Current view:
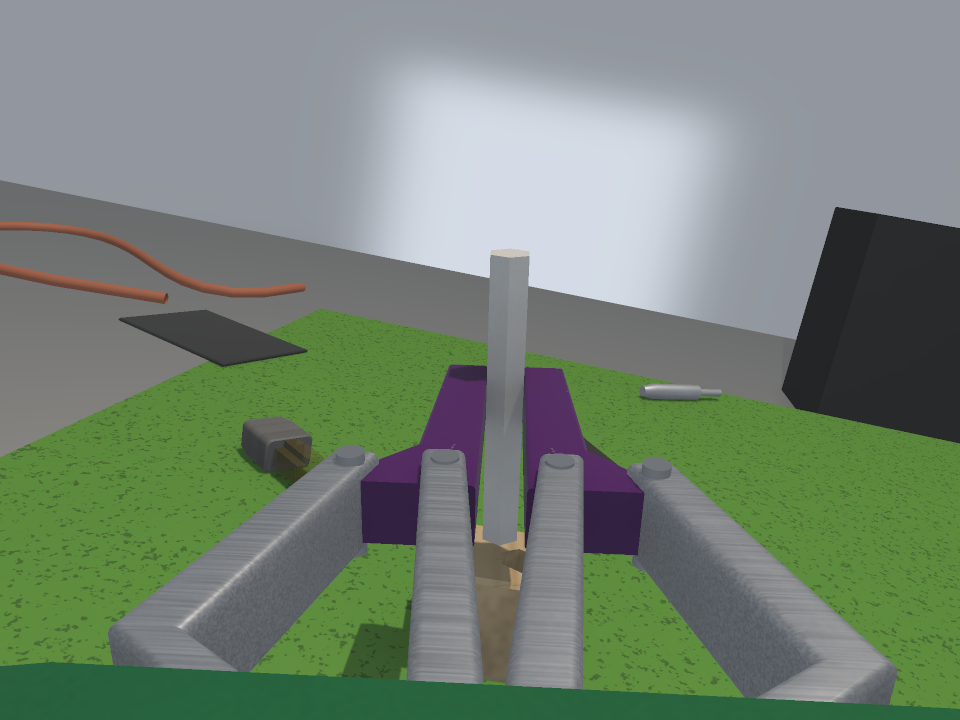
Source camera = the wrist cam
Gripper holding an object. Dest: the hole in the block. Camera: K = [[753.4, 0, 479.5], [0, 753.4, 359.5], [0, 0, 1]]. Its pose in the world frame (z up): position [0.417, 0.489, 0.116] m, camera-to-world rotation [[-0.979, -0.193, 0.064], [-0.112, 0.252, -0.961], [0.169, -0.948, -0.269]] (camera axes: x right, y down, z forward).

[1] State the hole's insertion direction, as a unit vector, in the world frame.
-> [0.00, 0.00, -1.00]

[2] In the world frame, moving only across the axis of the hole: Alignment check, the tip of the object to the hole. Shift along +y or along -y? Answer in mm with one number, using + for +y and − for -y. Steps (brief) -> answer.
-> Move right ≈ 6.0 mm, along [-1.00, 0.03, 0.00]
Move farther from the camera ≈ -0.9 mm, along [-0.03, -1.00, 0.00]
y: 6.0 × 0.03 + -0.9 × -1.0 = 1.1 mm
Final answer: 1.1

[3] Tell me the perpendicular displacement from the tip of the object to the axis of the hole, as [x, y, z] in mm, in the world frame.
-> [-6.0, 1.1, 0.0]

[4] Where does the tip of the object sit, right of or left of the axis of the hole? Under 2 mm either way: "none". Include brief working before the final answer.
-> Leading end at x=499, y=534, hole at x=520, y=560
Gap along the axis ≈ 5.0 mm
Pushed straight in, it lands at x=496, y=553
Its miss has a component of 25.5 px left
Scale that way ≈ 4.25 px/mm
Offset = 25.5 / 4.25 = 6.0 mm
Final answer: Left

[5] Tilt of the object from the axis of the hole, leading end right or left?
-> Right

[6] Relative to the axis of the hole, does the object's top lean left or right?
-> Left

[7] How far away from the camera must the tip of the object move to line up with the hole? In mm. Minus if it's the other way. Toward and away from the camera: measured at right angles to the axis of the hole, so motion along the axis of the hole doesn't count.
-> -0.9

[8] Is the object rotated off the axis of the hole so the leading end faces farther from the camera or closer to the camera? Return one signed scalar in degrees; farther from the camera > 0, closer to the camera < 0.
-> 5

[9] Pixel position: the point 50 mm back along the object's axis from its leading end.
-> x=507, y=332

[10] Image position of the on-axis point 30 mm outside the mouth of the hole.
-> x=545, y=443

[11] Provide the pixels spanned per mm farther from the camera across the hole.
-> 2.2

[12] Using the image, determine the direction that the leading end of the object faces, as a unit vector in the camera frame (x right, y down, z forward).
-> [-0.02, 0.94, 0.34]

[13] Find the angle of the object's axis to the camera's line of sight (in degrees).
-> 57 deg

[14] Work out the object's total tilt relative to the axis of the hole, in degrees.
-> 9 deg
